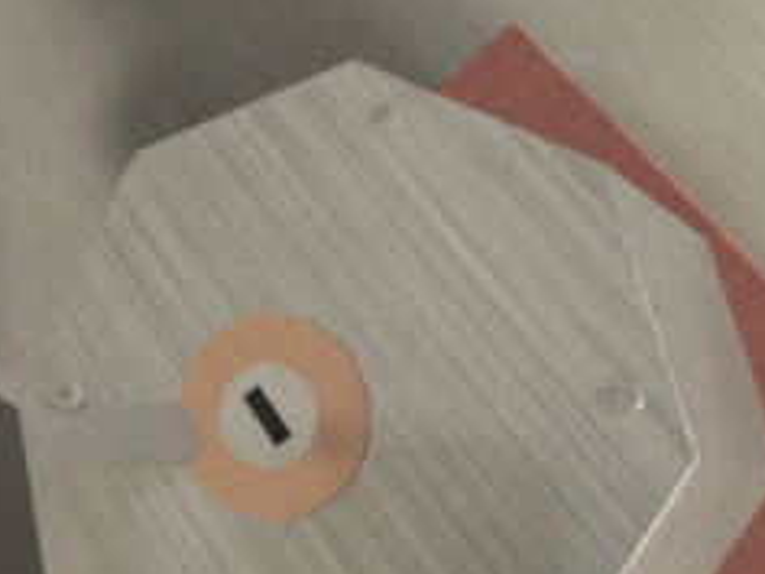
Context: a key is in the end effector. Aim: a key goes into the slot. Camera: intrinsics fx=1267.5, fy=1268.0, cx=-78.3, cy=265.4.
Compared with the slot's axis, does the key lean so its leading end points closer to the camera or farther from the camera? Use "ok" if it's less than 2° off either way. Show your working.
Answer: Leading end at (194, 430)
30 mm back along its center line: (30, 432)
If it were straight, that would be at (48, 419)
The difference has a component of 17.4 px farther from the camera
At about 7.82 px/mm, that's 17.4 / 7.82 = 2.2 mm
Its tail end leans asin(2.2 / 30) = 4° that way, so its leading end points closer to the camera
Final answer: closer
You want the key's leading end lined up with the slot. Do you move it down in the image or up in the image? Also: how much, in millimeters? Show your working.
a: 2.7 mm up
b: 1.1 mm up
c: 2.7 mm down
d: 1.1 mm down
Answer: Leading end at (194, 430), slot at (267, 415)
Gap along the axis ≈ 18.4 mm
Pushed straight in, it lands at (264, 436)
Its miss has a component of 20.6 px down in the image
Scale that way ≈ 7.66 px/mm
Offset = 20.6 / 7.66 = 2.7 mm
Final answer: a
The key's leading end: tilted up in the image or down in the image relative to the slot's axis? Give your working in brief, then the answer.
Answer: Leading end at (194, 430)
30 mm back along its center line: (30, 432)
If it were straight, that would be at (48, 419)
The difference has a component of 15.5 px down in the image
At about 9.71 px/mm, that's 15.5 / 9.71 = 1.6 mm
Its tail end leans asin(1.6 / 30) = 3° that way, so its leading end points up in the image
Final answer: up
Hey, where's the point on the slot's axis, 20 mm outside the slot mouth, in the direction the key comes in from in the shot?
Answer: (190, 407)
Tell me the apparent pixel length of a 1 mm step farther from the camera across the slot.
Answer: 7.1
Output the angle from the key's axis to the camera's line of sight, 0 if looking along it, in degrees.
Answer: 34°
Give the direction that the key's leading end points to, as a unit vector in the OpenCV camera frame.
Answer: [0.72, 0.08, 0.69]
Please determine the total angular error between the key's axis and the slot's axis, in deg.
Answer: 5°
